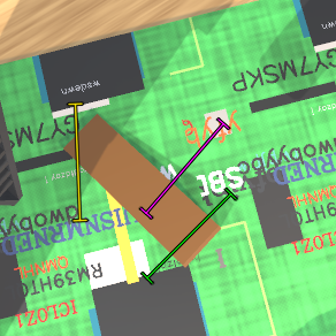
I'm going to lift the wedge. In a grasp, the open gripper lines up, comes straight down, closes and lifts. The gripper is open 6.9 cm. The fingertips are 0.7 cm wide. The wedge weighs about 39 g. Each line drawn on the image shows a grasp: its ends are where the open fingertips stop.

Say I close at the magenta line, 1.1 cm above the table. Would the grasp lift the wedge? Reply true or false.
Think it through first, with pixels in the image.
Open fingertips: (146, 213) and (223, 123)
Way in: a finger hits the wedge at (149, 217).
Answer: false
